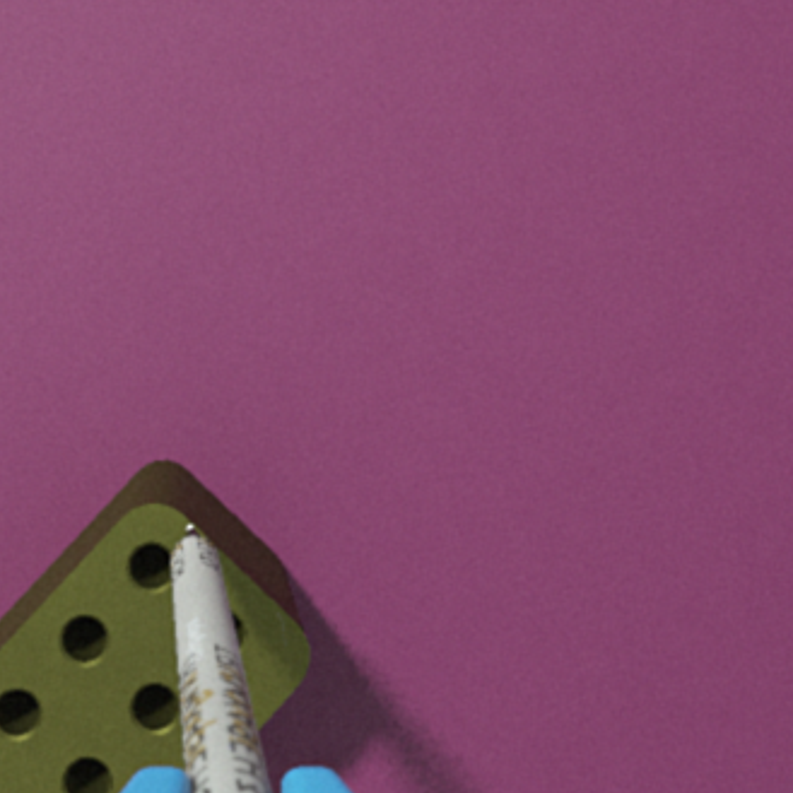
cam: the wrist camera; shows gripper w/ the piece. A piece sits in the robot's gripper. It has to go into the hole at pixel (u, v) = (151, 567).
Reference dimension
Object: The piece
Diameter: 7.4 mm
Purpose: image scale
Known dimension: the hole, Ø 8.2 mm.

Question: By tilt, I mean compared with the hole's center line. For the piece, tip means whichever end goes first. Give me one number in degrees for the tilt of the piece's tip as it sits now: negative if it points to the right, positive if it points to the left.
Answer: +3.3°
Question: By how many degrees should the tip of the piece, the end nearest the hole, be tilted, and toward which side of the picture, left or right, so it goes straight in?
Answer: 3.3° to the right
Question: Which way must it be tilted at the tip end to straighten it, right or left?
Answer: right
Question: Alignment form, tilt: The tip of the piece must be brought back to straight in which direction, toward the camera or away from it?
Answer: The tip must be brought back 2.0° away from the camera.
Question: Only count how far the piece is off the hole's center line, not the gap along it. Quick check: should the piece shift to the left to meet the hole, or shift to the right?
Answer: It should shift to the left.
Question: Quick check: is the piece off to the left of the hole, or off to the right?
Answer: It's off to the right.
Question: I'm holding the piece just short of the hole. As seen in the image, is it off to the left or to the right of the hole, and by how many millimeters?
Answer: To the right, 6.0 mm
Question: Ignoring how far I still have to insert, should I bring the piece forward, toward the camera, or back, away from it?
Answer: I should bring it back.
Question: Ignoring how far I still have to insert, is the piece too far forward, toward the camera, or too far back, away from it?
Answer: It's too far forward.
